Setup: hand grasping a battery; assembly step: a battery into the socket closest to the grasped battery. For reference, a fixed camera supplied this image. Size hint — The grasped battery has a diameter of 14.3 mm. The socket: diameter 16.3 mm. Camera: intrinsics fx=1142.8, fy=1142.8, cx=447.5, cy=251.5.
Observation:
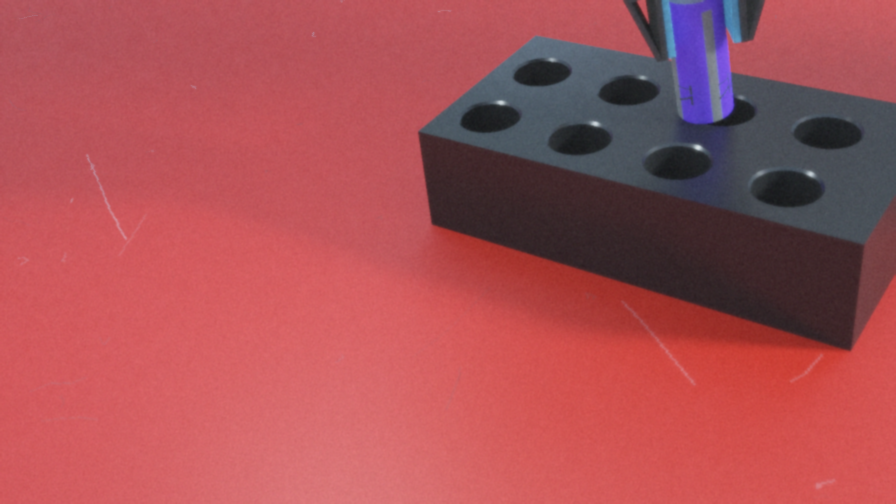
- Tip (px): [705, 108]
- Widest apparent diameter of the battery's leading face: 55 px
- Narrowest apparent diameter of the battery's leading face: 31 px
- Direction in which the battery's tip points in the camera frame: [0.24, 0.74, 0.63]
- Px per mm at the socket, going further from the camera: 1.9
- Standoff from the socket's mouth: 1 mm
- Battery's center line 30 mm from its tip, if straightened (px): [708, 2]
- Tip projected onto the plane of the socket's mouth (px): [705, 112]

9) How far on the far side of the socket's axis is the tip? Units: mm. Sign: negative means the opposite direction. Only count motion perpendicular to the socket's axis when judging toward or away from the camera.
-1

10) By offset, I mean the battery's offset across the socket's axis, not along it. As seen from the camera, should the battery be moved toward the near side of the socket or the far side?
far

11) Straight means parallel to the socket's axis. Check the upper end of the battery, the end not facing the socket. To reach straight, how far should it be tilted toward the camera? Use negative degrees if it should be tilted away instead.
-6°
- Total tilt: 8 degrees
